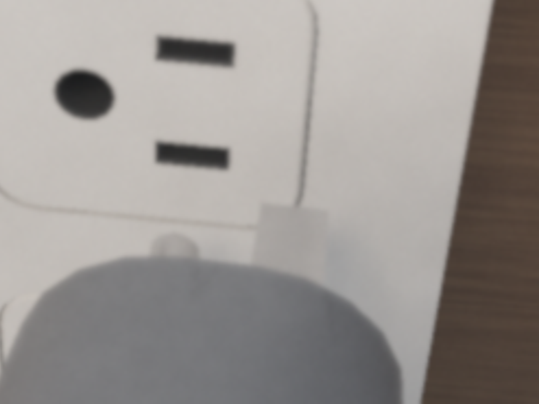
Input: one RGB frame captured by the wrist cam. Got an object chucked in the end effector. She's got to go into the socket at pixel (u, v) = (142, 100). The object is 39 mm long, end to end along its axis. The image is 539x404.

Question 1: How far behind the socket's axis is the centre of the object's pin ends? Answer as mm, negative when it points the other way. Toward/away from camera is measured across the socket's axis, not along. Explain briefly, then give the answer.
Tip at [236, 255], socket at [142, 100]
Gap along the axis ≈ 8.0 mm
Pushed straight in, it lands at [246, 195]
Its miss has a component of 68.5 px away from the viewer
Scale that way ≈ 7.77 px/mm
Offset = 68.5 / 7.77 = 8.8 mm
So: 8.8
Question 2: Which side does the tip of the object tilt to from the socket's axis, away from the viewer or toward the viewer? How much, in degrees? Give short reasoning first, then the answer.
If it were straight, the object would be seen about 46° from end-on
It's seen about 46° from end-on
Its back end leans 46 - 46 = 0°
So: 0°
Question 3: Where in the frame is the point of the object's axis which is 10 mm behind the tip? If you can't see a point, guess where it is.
[219, 343]
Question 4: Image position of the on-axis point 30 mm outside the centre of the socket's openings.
[45, 367]
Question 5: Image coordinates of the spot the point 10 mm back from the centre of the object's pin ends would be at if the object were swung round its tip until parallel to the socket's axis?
[221, 345]
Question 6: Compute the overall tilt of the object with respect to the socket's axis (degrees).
1°
